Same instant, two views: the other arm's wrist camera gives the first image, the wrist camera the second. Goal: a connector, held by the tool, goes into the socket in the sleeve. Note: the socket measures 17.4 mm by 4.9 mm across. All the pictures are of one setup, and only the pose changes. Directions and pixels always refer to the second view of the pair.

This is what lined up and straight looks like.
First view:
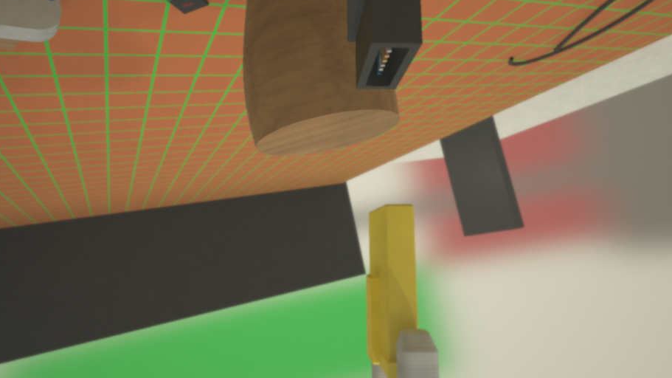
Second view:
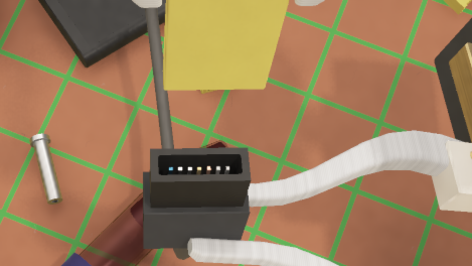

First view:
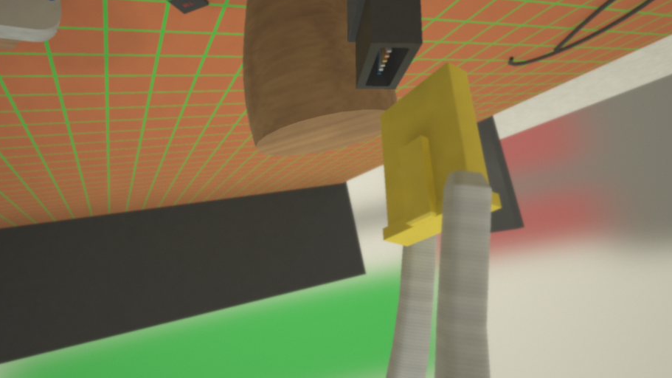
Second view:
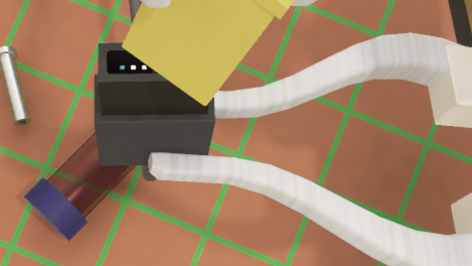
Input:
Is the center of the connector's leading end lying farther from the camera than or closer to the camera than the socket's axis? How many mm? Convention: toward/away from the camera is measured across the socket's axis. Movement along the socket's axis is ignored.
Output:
5.4 mm closer

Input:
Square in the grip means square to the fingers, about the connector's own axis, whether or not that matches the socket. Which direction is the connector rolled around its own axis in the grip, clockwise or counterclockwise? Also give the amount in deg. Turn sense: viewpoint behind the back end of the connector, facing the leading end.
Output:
29° clockwise

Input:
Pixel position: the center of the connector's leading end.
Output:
(169, 69)

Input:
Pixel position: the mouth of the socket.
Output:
(155, 61)

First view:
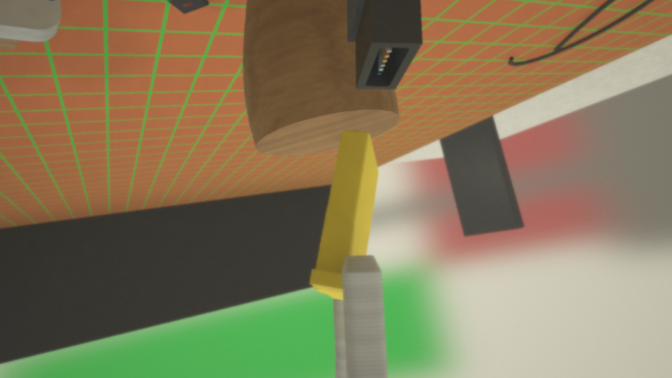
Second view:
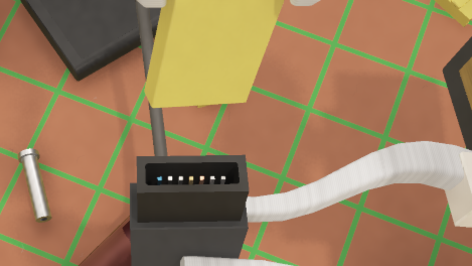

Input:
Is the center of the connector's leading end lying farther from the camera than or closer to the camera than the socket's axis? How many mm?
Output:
4.2 mm farther

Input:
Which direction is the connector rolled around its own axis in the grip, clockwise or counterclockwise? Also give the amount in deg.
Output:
16° counterclockwise

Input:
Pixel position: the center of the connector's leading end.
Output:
(195, 97)

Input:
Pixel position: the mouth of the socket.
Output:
(192, 173)

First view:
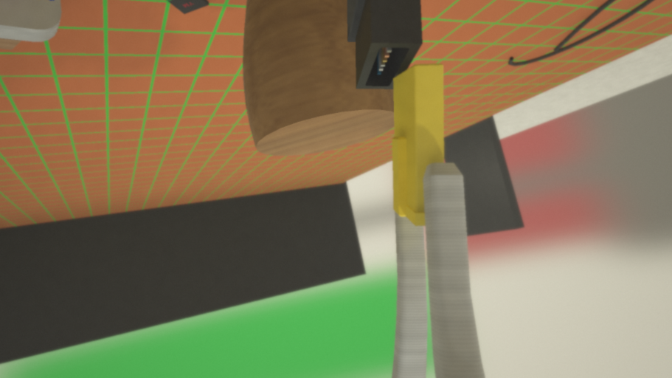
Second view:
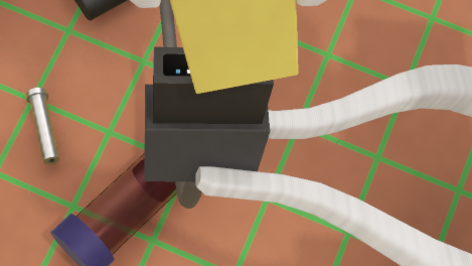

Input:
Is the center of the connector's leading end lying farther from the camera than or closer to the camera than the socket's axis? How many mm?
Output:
3.1 mm closer

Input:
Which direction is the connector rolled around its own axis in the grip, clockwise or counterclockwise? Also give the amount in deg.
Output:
0°

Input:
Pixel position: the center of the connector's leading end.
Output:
(245, 74)

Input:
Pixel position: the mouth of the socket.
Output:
(213, 65)

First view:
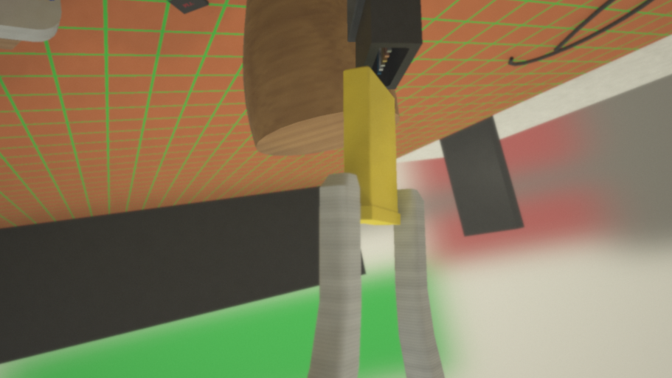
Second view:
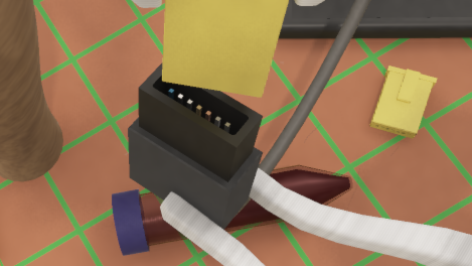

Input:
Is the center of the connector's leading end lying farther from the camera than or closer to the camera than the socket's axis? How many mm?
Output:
2.1 mm farther

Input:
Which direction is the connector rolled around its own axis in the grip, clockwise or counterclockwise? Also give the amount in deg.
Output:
13° clockwise

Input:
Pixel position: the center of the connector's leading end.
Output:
(213, 80)

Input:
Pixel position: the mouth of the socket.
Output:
(200, 101)
